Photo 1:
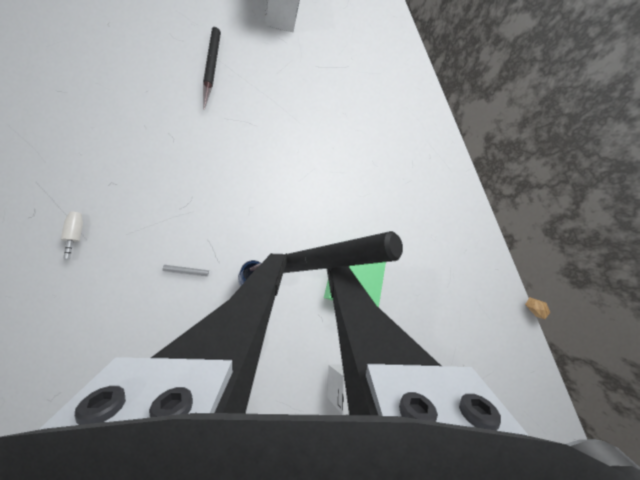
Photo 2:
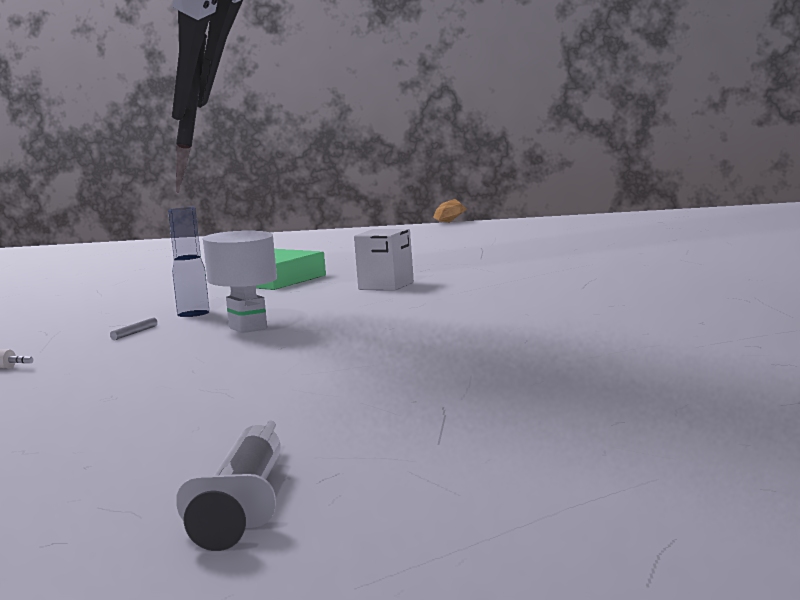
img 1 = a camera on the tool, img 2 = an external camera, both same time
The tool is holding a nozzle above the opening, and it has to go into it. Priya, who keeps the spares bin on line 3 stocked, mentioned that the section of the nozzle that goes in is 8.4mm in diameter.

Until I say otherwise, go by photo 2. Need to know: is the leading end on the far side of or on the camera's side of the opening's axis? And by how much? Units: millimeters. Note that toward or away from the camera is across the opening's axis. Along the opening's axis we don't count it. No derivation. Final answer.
camera's side, 0.6 mm

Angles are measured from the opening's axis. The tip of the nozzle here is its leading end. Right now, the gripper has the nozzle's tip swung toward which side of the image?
Left

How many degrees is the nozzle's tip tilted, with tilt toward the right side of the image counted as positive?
-14°

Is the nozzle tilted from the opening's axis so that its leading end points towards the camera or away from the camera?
towards

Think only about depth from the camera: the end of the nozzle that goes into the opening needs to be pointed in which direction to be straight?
Away from the camera
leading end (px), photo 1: [251, 269]
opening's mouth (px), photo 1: [253, 272]
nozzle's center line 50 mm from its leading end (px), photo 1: [300, 261]
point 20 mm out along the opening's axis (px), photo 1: [254, 268]
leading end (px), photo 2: [177, 193]
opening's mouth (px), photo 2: [181, 209]
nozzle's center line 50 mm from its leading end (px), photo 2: [188, 110]
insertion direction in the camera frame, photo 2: [0.07, 0.98, 0.20]
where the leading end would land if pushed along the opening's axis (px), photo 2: [179, 209]
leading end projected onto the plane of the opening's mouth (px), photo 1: [250, 270]

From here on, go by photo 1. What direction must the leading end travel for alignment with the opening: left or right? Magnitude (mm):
right, 1.4 mm

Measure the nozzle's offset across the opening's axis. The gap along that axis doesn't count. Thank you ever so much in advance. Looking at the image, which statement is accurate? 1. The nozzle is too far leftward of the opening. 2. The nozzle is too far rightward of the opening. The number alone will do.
1
